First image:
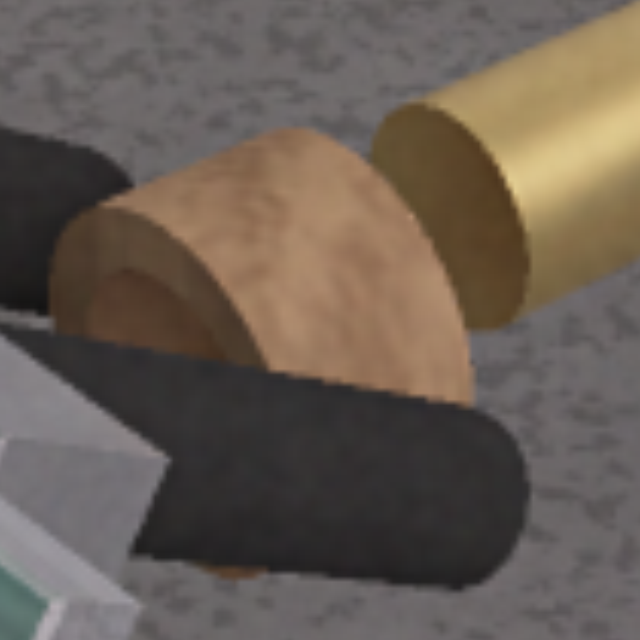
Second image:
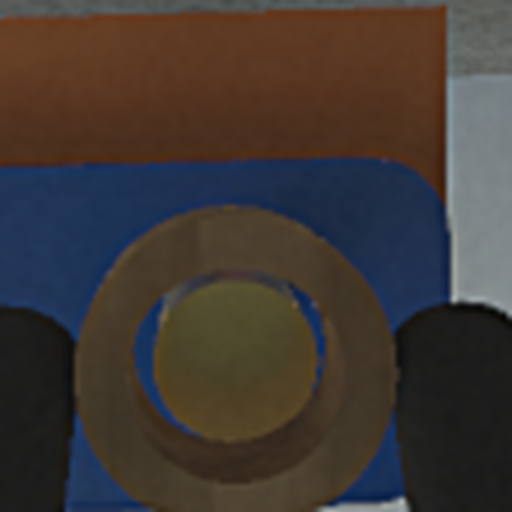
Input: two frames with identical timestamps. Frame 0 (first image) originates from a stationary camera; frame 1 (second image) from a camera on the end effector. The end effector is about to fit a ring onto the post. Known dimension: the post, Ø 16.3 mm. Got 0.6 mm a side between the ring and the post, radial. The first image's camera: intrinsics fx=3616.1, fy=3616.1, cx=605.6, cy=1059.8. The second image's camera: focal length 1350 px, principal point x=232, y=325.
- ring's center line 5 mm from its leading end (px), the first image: x=291, y=340
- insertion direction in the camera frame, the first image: [0.72, -0.47, 0.52]
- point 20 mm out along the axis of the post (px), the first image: x=221, y=327
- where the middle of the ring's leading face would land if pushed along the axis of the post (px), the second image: x=228, y=331
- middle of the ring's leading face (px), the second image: x=229, y=347
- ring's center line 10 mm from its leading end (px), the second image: x=233, y=366
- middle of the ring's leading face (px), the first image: x=348, y=313
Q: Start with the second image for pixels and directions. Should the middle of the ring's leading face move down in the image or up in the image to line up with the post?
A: down
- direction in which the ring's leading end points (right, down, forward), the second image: [-0.04, -0.14, 0.99]
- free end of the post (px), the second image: x=235, y=362
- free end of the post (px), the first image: x=447, y=220
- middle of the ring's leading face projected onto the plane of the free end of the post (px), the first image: x=452, y=263
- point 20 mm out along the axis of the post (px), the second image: x=241, y=403
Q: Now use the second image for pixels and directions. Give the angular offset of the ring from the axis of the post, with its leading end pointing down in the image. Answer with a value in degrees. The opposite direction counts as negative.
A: 0
